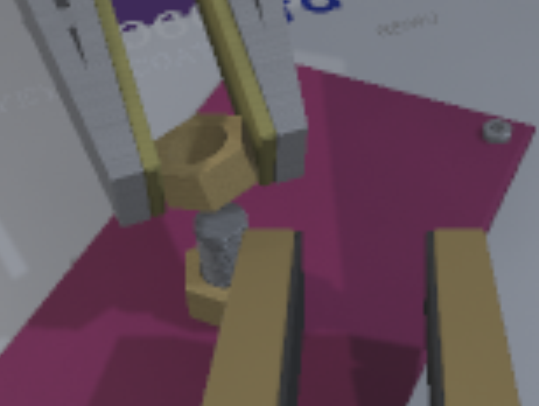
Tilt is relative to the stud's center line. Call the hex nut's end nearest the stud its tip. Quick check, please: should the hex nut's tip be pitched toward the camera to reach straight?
No
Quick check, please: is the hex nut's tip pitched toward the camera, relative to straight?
Yes
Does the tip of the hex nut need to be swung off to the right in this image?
No.
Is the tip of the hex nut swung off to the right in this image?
Yes.
